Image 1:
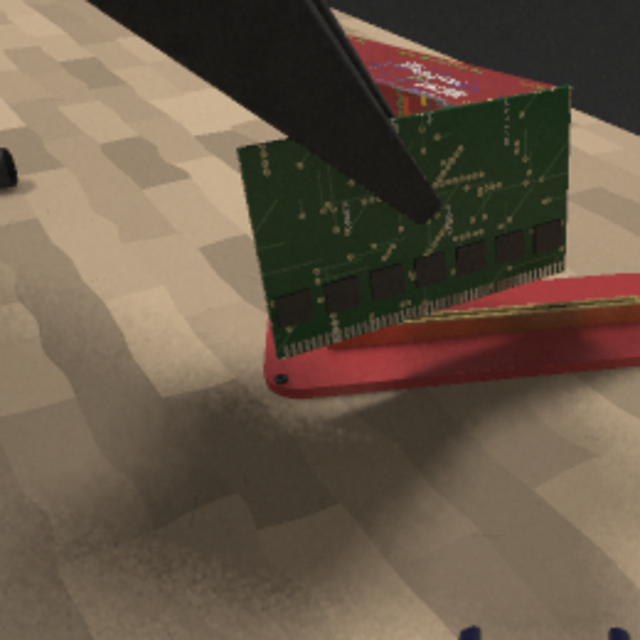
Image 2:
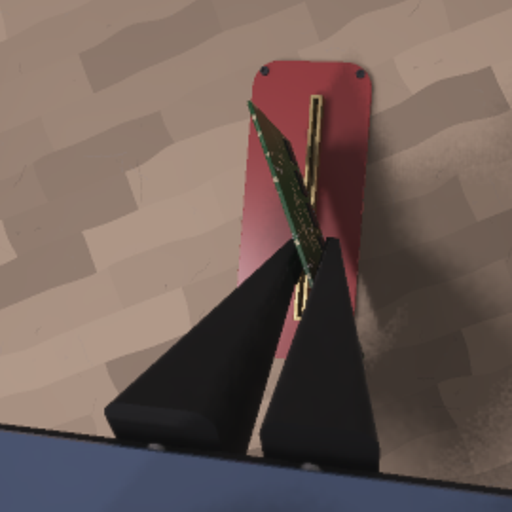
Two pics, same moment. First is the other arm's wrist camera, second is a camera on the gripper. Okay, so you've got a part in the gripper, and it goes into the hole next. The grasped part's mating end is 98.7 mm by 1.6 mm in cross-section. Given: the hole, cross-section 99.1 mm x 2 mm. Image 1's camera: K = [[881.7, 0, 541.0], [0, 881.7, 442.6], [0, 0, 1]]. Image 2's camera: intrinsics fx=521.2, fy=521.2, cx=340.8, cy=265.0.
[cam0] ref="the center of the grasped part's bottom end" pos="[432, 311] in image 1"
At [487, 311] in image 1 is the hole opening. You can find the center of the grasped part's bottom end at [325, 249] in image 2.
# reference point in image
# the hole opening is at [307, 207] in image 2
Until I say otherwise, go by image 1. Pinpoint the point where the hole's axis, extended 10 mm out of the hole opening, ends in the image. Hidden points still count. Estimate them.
[486, 283]
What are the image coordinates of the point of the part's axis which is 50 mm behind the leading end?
[422, 147]
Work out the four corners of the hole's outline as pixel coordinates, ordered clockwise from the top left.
[337, 322], [628, 298], [629, 301], [337, 325]
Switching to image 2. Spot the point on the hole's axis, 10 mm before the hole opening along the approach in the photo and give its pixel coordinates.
[303, 205]
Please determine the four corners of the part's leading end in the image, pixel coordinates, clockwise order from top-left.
[289, 149], [292, 148], [363, 350], [359, 352]
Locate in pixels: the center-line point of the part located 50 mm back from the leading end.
[302, 243]
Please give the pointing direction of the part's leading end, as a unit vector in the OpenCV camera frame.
[0.13, 0.01, 0.99]
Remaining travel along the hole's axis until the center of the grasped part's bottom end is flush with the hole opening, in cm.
0.8 cm
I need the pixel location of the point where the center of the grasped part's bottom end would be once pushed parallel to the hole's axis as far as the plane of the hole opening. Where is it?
[328, 249]
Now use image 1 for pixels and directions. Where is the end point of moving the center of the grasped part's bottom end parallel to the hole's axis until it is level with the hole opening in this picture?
[434, 333]
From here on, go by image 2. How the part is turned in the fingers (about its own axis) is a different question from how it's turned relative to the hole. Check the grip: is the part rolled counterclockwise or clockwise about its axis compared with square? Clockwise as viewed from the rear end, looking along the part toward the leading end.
Counterclockwise
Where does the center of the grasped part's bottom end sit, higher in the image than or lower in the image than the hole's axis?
Lower
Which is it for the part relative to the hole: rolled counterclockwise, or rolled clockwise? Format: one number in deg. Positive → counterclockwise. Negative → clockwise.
+24
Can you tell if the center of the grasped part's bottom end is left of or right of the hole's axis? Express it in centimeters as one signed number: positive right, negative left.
+1.0
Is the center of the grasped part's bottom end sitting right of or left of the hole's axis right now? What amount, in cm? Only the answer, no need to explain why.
Right, 1.0 cm
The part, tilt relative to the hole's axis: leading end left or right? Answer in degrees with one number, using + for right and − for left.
0
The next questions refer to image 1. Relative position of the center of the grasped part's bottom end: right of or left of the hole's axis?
Left
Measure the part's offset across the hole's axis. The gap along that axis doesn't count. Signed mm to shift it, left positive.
-17 mm
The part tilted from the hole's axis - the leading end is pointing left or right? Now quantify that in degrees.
0°
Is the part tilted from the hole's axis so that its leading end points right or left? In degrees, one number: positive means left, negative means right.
0
